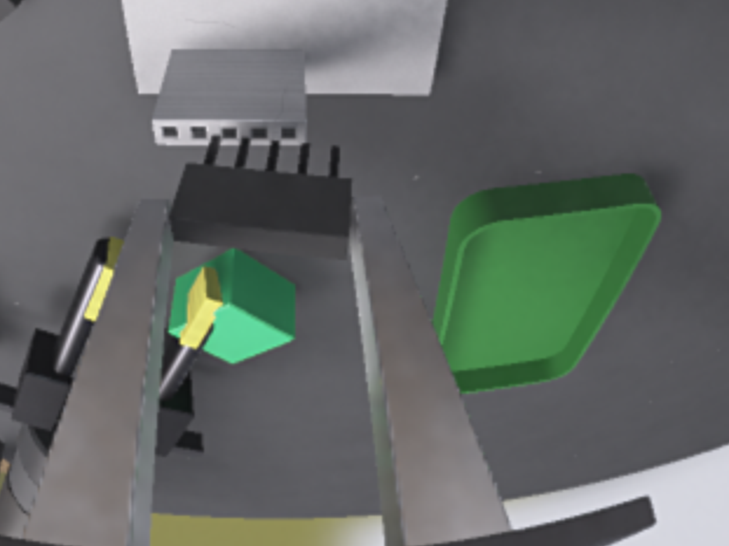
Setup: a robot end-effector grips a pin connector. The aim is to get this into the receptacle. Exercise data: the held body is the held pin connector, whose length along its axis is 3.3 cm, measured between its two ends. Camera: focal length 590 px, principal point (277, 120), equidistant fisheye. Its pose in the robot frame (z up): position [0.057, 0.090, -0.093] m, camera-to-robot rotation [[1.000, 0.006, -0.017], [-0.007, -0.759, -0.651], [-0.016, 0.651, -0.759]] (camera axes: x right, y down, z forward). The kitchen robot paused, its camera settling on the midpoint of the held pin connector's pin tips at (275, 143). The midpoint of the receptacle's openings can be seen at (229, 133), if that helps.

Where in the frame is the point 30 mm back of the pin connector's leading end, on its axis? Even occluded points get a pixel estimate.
(259, 231)

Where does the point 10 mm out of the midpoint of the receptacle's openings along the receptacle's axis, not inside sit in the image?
(226, 160)

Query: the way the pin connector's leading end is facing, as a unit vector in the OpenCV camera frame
[0.12, -0.65, 0.75]

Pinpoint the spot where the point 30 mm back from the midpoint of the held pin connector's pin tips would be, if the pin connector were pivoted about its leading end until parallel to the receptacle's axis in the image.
(273, 232)

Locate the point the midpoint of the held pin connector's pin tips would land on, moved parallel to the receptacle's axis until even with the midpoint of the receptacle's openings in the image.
(275, 138)

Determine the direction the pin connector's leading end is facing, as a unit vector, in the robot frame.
[0.11, 0.01, -0.99]

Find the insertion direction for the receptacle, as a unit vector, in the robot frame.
[0.00, 0.00, -1.00]

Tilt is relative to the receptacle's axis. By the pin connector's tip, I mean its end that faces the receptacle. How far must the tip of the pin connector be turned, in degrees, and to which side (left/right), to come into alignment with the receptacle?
6.2 degrees, left

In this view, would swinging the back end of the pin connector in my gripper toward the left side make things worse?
Yes

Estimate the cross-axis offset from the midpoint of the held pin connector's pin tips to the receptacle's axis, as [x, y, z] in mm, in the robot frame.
[-12.5, 1.5, 0.0]

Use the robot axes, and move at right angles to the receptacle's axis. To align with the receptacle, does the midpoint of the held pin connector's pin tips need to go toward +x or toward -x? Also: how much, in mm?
-x, 12 mm

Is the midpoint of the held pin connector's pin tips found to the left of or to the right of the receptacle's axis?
right

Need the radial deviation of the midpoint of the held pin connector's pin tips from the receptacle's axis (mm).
13 mm
